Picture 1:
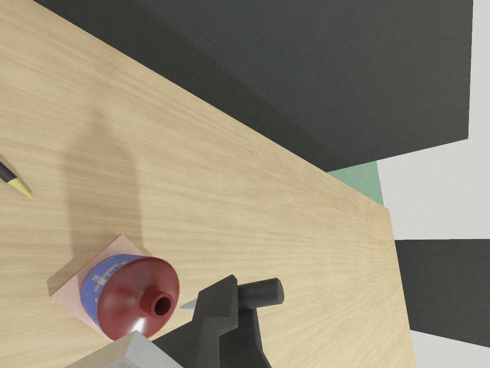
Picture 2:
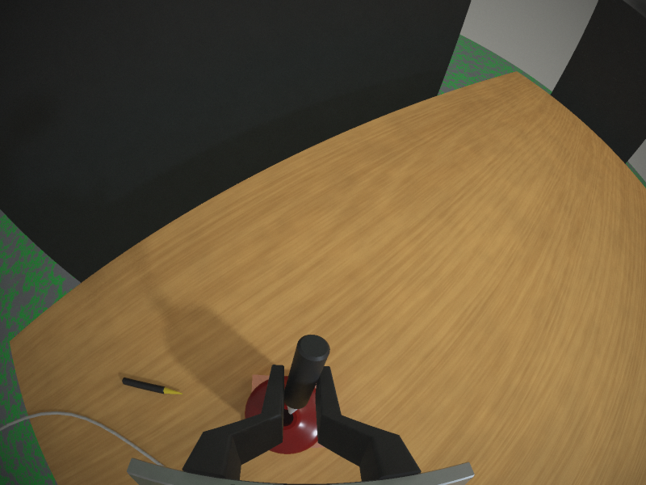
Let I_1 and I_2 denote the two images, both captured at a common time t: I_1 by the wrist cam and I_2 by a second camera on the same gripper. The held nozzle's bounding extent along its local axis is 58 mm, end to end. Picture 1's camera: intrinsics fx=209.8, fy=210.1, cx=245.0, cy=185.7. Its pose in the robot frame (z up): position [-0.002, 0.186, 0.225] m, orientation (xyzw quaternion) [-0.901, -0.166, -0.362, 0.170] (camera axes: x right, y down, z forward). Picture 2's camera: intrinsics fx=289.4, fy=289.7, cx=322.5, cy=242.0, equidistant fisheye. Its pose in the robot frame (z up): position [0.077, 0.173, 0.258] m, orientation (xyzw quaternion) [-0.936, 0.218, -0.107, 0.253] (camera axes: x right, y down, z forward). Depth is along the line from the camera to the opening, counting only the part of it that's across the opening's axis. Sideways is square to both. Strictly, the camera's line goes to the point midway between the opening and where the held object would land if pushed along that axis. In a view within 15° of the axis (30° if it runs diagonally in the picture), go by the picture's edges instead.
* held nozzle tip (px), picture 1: [180, 307]
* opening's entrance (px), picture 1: [163, 306]
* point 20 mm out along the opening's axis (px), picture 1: [180, 314]
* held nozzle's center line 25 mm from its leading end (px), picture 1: [220, 300]
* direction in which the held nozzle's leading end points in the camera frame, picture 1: [-0.91, 0.31, 0.28]
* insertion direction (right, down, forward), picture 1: [-0.71, 0.19, 0.68]
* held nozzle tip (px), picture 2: [290, 412]
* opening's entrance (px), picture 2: [284, 417]
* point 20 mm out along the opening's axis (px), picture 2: [282, 420]
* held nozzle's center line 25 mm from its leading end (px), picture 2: [298, 390]
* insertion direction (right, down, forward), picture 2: [-0.09, 0.52, 0.85]
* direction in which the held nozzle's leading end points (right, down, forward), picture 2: [-0.22, 0.82, 0.52]
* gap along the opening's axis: 11.5 mm
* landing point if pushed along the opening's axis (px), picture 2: [290, 411]
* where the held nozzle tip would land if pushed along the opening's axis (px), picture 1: [171, 303]
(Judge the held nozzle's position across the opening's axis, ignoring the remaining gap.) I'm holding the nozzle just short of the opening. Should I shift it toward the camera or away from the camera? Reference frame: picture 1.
I should shift it toward the camera.
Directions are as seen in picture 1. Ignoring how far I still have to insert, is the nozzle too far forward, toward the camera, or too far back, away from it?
It's too far back.
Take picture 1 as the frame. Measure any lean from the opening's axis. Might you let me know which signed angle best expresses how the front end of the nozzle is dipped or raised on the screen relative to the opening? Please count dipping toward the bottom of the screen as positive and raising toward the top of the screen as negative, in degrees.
+22°
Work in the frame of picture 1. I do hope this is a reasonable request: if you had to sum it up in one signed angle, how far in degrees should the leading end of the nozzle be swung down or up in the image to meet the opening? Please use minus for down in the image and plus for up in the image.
+22°
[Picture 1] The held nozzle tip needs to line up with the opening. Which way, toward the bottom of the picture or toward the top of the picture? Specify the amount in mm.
2.6 mm down
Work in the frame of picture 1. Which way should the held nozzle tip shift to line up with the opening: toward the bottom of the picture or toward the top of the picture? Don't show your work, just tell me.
down
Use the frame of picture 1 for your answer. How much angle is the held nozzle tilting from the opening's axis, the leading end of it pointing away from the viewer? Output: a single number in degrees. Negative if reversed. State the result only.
-15
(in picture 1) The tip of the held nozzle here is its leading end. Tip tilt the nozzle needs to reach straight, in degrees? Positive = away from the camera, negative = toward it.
+15°
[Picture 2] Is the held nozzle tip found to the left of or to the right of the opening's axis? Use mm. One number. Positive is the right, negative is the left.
3.4
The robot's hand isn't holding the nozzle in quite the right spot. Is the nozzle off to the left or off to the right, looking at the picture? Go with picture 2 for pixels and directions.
It's off to the right.
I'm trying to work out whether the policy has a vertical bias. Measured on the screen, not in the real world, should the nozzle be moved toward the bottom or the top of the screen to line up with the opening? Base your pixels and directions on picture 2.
Bottom
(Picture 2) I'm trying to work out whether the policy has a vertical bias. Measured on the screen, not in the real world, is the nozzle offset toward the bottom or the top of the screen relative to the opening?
Top
